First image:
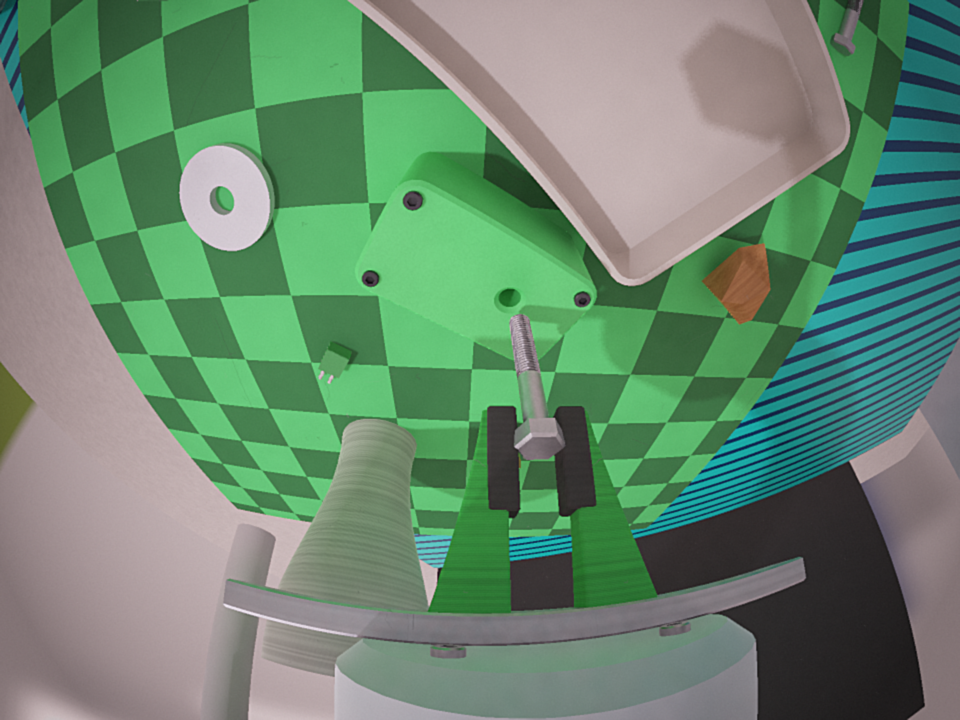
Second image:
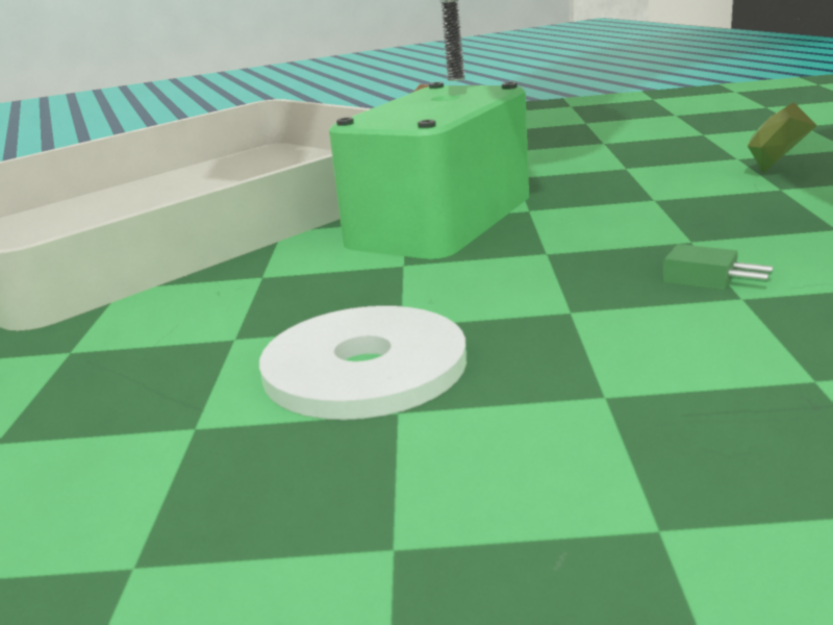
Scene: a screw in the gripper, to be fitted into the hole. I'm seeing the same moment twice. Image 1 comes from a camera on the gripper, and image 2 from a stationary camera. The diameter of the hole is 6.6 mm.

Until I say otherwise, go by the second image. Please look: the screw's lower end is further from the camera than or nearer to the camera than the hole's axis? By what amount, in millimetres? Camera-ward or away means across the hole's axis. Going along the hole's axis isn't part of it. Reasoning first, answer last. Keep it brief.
The second image: tip at [456, 79], hole at [445, 98]
The first image: tip at [519, 321], hole at [510, 300]
Let g be the gap along the axis, d the offset away from the second image's camera, and s the offset to the right in the second image
s ≈ 3.7 mm
In the second image it looks 5.3 mm out along the axis: 0.98 g + 0.18 d = 5.3
In the first image it looks 1.9 mm across the axis (right is positive): 0.98 d - 0.22 s = 1.9
Solving: g = 4.9 mm, d = 2.8 mm
Final answer: 2.8 mm further
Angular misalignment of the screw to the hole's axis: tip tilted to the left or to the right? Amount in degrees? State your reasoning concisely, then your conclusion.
Tip at [456, 79]
20 mm back along its center line: [450, 11]
If it were straight, that would be at [451, 11]
The difference has a component of 1.3 px to the left
At about 3.32 px/mm, that's 1.3 / 3.32 = 0.4 mm
Its tail end leans asin(0.4 / 20) = 1° that way, so its tip points to the right
Final answer: 1 degree right
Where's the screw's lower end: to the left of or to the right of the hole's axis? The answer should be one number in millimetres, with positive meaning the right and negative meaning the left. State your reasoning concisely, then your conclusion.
Tip at [456, 79], hole at [445, 98]
Gap along the axis ≈ 4.9 mm
Pushed straight in, it lands at [457, 95]
Its miss has a component of 12.0 px to the right
Scale that way ≈ 3.21 px/mm
Offset = 12.0 / 3.21 = 3.7 mm
Final answer: +3.7
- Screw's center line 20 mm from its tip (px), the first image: [527, 370]
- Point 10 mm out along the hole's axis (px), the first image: [512, 321]
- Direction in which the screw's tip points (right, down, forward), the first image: [-0.03, -0.67, 0.74]
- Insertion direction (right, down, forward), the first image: [0.00, -0.68, 0.73]
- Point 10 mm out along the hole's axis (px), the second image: [443, 65]
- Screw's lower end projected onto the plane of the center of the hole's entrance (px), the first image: [518, 311]
